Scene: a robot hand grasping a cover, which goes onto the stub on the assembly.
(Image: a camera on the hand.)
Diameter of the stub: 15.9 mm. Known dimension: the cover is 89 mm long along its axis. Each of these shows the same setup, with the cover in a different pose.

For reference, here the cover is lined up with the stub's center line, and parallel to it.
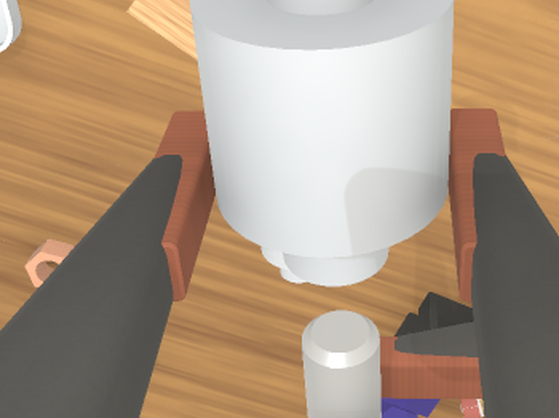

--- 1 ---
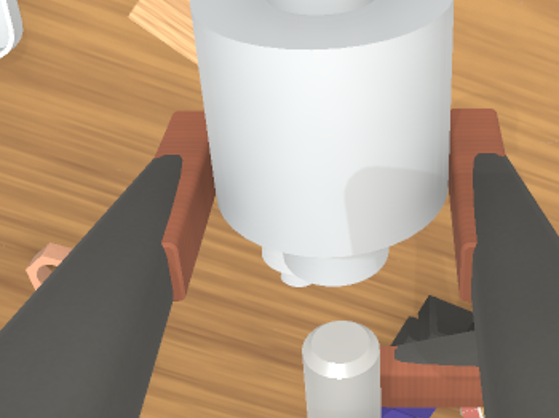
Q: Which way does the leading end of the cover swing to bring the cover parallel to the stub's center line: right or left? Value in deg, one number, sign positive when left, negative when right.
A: 0
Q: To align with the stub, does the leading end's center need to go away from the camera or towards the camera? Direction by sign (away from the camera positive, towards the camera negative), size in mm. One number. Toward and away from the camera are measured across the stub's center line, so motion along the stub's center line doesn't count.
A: 0.0
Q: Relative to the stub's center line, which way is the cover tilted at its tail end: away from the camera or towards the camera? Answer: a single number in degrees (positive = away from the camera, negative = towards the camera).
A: 0
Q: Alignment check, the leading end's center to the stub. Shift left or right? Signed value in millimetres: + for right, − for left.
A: -0.1
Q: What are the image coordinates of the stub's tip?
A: (340, 341)
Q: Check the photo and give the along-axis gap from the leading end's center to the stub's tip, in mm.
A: 23.5 mm

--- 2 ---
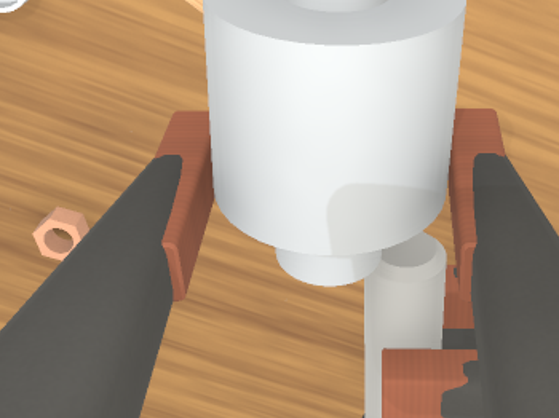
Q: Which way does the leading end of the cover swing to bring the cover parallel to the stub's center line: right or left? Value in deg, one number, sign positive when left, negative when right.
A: -3
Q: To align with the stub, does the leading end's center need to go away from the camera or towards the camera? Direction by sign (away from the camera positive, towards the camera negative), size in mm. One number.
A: 2.2
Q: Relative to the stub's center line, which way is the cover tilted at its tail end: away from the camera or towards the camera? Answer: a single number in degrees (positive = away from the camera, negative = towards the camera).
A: 1
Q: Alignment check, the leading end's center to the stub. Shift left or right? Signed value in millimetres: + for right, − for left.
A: 14.6
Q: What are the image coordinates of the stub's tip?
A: (405, 247)
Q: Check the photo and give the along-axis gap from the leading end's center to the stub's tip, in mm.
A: 0.6 mm

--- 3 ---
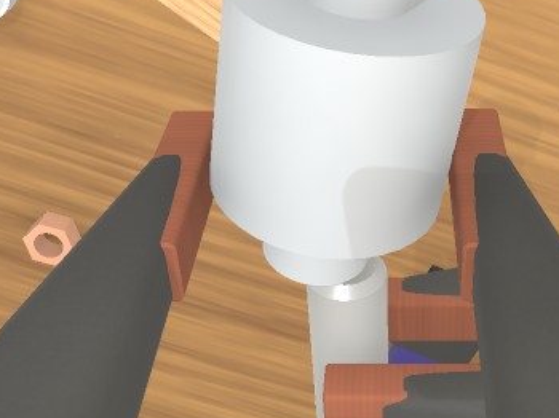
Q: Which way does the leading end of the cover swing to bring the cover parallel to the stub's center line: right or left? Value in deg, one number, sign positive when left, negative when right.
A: -10
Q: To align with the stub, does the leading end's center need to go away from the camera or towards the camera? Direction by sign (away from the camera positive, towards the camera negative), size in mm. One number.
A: 1.4
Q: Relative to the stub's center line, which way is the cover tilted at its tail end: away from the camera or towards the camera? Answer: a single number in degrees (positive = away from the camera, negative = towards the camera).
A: -1
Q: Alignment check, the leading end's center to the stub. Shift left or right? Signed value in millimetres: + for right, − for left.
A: 5.7
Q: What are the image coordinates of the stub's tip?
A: (345, 264)
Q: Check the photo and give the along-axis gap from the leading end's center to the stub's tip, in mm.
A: 5.1 mm

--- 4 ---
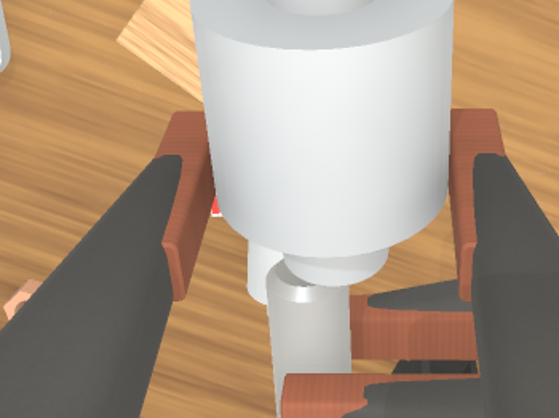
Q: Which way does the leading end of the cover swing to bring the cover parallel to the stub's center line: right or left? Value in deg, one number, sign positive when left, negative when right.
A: 1
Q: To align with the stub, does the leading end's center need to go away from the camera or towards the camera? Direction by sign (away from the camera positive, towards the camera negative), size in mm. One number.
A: 0.5
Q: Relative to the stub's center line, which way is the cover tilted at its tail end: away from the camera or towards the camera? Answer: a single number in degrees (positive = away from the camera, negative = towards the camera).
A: -6
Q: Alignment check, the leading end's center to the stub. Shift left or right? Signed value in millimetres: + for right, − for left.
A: -5.8
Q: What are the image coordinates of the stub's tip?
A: (306, 268)
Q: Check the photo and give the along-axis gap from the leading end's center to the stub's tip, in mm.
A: 3.7 mm

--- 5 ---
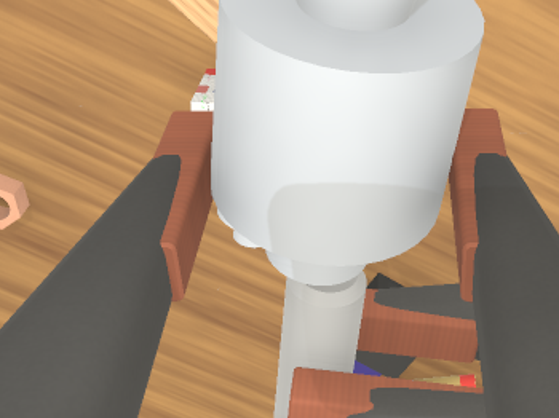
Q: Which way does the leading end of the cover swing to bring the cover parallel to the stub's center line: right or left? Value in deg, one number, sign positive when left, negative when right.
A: -1
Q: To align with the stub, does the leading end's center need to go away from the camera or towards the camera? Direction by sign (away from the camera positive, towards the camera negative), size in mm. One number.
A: 1.2
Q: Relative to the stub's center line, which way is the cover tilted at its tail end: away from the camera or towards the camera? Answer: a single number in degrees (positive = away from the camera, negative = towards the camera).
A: -3
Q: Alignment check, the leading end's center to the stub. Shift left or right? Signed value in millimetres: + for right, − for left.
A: 2.6
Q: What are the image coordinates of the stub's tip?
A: (327, 271)
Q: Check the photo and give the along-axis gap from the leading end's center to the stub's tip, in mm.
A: 6.5 mm

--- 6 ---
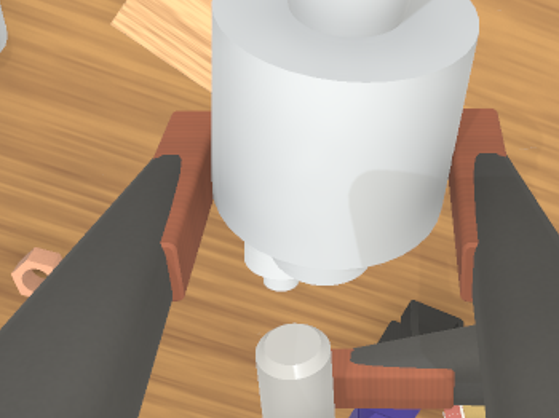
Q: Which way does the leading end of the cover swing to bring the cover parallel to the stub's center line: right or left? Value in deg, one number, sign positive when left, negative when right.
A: -7
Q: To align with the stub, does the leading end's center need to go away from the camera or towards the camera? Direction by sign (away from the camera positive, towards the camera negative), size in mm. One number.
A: 1.7
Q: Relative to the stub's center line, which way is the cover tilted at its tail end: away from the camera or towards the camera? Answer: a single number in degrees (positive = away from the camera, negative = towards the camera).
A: -7
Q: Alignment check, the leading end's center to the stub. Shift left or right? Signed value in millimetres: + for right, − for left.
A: -7.3
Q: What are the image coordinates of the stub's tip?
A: (292, 343)
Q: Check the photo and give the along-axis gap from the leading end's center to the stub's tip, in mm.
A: 26.2 mm

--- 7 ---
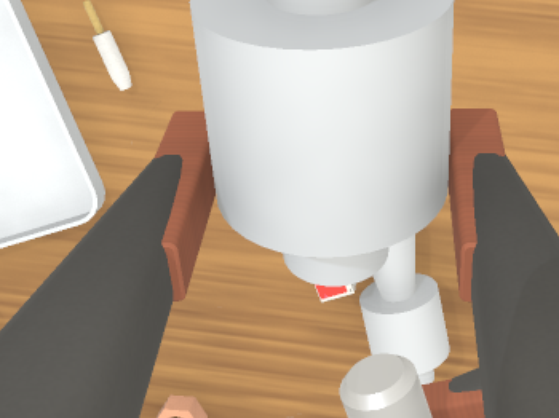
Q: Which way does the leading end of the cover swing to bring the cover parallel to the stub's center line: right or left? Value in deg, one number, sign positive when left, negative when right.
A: -13
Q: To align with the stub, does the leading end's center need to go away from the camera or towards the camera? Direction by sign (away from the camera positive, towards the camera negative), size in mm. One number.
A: -3.2
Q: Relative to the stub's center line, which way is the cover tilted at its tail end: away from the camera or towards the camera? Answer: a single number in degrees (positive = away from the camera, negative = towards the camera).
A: -12
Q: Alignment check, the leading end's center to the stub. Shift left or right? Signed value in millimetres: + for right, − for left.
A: -0.9
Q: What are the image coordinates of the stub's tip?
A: (374, 373)
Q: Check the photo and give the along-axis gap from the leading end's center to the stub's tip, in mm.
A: 26.6 mm
